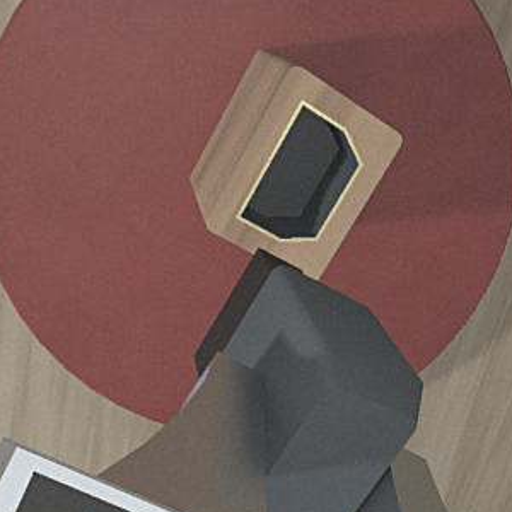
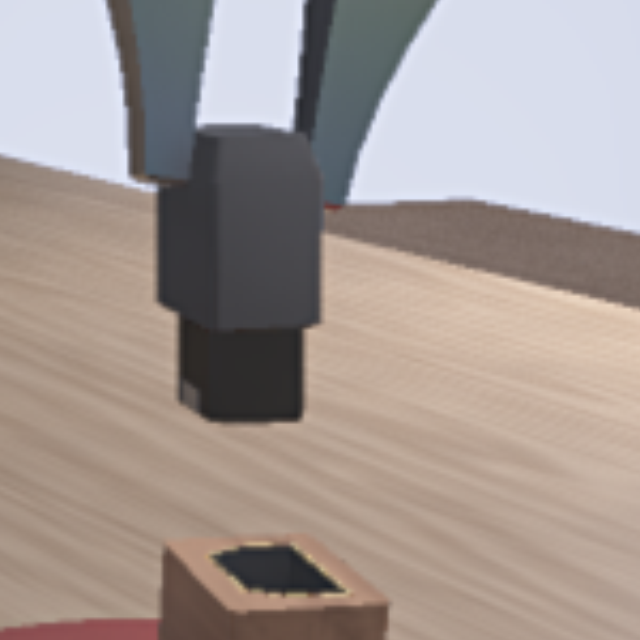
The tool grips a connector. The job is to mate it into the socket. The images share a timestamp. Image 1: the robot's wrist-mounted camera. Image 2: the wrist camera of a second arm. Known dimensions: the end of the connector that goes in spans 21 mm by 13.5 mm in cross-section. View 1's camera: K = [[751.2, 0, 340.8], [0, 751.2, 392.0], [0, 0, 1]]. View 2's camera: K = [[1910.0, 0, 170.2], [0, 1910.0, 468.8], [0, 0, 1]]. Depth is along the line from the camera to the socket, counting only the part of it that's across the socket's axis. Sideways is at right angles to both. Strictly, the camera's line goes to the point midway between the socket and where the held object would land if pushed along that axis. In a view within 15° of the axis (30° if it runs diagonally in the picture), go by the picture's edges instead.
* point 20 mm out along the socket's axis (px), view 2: (283, 434)
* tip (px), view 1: (260, 319)
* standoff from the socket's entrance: 18.3 mm
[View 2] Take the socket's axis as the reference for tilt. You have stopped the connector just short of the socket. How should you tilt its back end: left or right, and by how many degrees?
Right, 4°
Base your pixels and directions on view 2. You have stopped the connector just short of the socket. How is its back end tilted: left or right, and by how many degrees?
Left, 4°
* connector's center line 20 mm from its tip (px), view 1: (288, 381)
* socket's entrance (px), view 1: (304, 182)
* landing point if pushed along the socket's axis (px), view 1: (244, 280)
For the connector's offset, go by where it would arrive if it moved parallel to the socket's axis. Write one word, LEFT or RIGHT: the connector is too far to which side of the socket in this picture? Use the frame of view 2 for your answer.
LEFT
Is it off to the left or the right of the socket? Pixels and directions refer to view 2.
left
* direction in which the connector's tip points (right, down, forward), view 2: [0.00, 0.97, 0.25]
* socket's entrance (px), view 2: (272, 570)
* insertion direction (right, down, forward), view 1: [-0.26, -0.47, 0.84]
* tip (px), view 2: (235, 409)
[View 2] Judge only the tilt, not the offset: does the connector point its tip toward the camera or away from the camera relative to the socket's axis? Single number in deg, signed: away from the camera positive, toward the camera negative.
-1
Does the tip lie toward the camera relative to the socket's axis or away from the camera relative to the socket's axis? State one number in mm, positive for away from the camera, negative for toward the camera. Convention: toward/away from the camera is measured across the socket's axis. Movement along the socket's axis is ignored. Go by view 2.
+19.5
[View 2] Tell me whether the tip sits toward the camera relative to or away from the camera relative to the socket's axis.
away
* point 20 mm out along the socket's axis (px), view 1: (332, 212)
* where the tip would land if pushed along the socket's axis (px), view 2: (227, 526)
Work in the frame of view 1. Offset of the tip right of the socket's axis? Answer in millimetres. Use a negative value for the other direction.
-18.5
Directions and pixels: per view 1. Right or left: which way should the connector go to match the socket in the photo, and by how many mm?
Right, 18.5 mm
